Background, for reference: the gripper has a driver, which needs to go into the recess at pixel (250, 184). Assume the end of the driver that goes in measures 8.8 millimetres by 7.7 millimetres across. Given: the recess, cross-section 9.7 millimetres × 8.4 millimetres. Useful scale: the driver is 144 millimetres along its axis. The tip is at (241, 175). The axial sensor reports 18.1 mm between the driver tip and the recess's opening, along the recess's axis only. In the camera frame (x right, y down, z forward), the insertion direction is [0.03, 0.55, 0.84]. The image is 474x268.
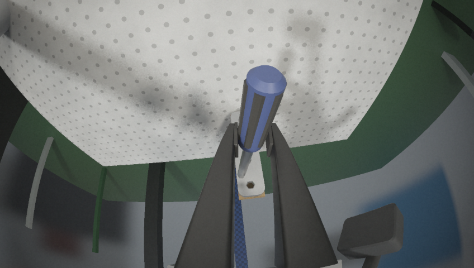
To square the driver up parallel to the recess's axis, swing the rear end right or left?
left

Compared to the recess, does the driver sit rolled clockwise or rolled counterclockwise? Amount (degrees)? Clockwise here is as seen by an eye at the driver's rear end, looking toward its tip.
Hard to tell from this view: probably between 34° clockwise and 0°. A closer look or another angle would help.

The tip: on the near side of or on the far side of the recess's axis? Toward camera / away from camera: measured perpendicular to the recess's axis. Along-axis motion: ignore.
far side

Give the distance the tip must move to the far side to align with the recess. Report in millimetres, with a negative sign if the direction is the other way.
-5.5

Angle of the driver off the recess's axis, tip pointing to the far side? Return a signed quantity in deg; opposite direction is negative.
3

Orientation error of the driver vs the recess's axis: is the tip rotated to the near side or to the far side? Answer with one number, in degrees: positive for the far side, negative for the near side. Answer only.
3

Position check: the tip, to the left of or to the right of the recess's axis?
left

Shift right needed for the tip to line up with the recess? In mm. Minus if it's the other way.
11.2

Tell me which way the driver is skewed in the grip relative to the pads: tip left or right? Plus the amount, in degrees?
6° left
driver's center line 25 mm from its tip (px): (243, 167)
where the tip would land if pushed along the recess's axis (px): (241, 180)
